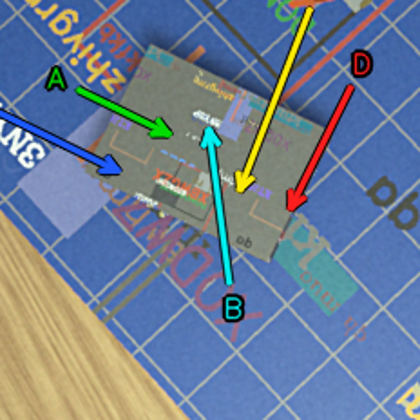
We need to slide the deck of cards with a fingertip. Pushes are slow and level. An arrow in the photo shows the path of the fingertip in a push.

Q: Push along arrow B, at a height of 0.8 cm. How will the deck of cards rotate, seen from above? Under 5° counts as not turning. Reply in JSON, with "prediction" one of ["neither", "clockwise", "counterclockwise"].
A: {"prediction": "counterclockwise"}
